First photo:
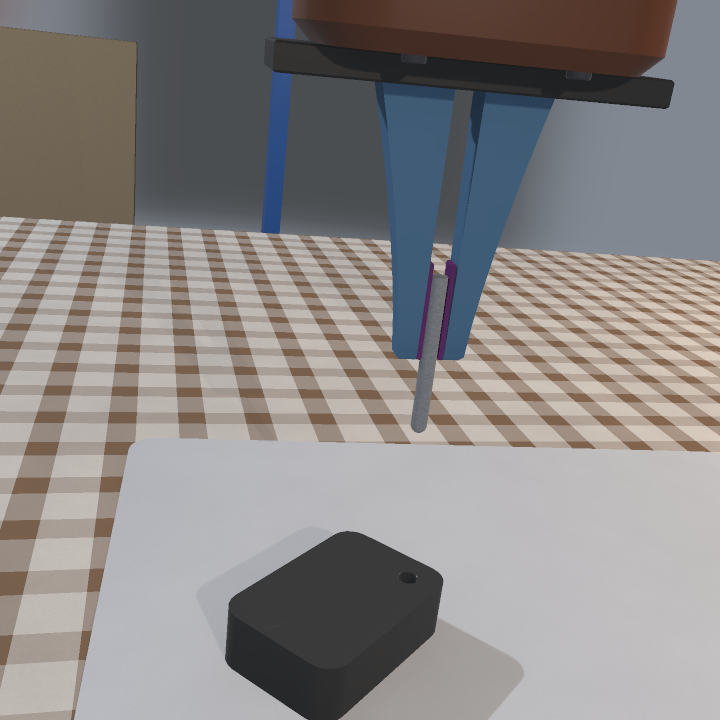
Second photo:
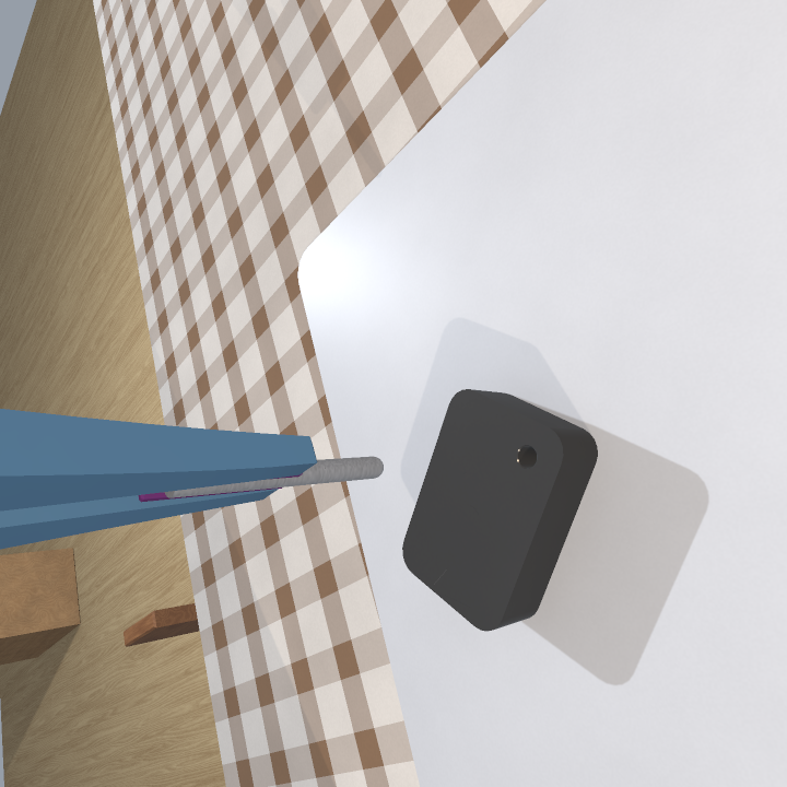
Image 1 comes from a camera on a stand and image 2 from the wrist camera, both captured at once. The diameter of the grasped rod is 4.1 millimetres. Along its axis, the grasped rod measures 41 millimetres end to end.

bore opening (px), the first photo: (407, 577)
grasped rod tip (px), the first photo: (417, 431)
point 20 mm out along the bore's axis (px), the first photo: (417, 513)
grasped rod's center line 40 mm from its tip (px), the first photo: (438, 281)
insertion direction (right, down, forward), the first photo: [-0.11, 0.93, 0.34]
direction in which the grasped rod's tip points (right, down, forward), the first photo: [-0.10, 0.92, 0.37]
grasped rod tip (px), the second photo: (380, 466)
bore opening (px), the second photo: (526, 456)
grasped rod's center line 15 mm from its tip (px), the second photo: (316, 471)
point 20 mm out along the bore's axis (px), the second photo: (473, 457)
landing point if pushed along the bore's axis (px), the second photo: (516, 463)
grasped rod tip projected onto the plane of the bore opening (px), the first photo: (396, 578)

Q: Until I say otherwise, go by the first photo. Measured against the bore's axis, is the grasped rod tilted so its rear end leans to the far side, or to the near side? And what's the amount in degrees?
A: near side, 2°

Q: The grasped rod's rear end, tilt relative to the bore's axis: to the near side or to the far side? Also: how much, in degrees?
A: near side, 2°

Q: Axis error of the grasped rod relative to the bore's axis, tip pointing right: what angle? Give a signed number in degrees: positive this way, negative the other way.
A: 0

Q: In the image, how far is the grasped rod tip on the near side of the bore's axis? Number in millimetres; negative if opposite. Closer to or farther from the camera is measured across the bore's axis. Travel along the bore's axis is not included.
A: 1.3

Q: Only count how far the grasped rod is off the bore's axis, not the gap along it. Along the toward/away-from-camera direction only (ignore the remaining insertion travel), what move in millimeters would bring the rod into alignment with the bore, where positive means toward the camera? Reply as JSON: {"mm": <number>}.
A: {"mm": -1.3}

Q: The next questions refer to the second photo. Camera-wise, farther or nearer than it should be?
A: Farther

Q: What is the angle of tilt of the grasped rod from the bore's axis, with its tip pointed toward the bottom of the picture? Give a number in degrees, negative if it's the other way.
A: -2

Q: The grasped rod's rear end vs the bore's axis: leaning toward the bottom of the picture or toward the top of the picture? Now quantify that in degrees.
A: down, 2°
